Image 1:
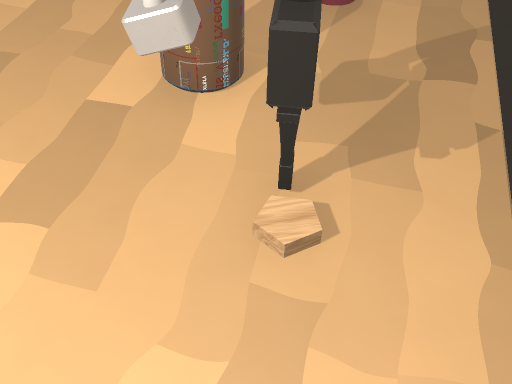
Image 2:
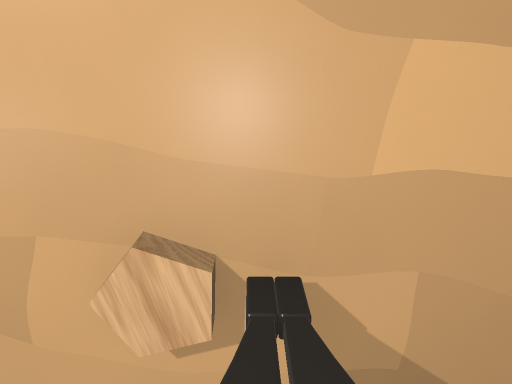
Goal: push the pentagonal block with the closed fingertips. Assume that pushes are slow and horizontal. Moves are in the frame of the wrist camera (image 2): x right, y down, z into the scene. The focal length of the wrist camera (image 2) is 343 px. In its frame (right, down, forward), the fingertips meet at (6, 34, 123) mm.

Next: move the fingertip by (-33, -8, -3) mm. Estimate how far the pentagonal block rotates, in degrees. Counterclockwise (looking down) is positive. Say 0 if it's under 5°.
32
